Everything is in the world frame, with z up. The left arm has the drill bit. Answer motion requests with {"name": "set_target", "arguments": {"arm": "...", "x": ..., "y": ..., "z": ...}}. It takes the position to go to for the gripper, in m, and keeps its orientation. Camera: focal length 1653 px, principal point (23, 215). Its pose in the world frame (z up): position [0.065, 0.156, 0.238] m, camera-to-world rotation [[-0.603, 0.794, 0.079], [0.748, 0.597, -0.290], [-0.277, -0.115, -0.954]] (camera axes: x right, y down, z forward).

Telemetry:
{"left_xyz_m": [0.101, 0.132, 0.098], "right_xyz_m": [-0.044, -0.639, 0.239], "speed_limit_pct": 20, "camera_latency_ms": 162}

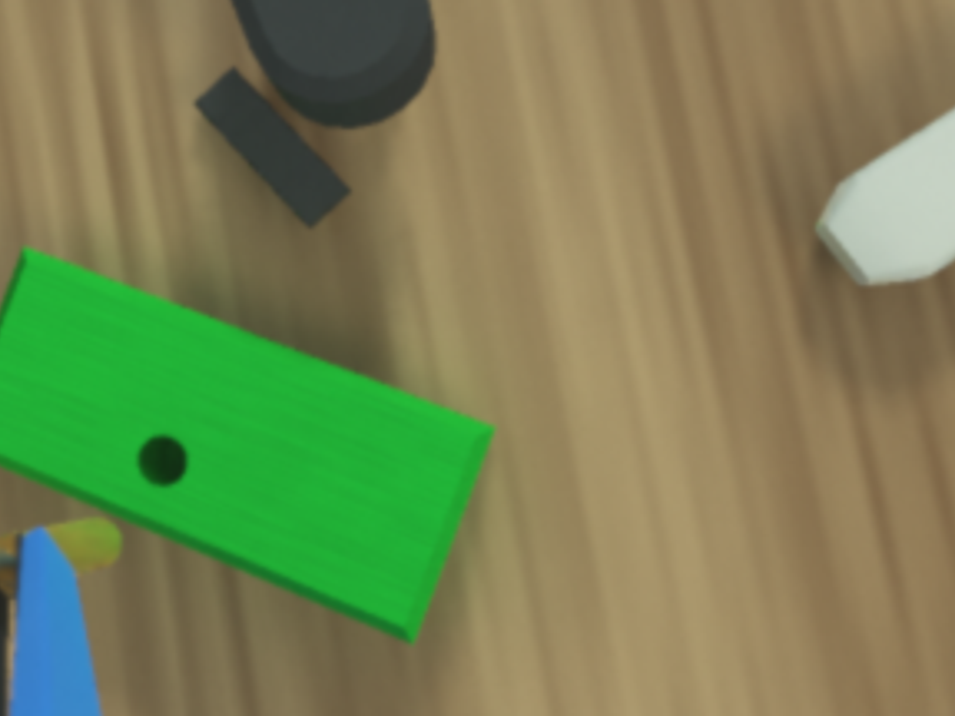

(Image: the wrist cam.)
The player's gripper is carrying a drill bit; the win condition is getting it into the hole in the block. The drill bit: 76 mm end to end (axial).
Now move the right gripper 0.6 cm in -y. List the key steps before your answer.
Now at [-0.044, -0.639, 0.239]
Move by [0.000, -0.006, 0.000]
x: -0.044 + 0.000 = -0.044
y: -0.639 - 0.006 = -0.645
z: 0.239 + 0.000 = 0.239
=> {"name": "set_target", "arguments": {"arm": "right", "x": -0.044, "y": -0.645, "z": 0.239}}
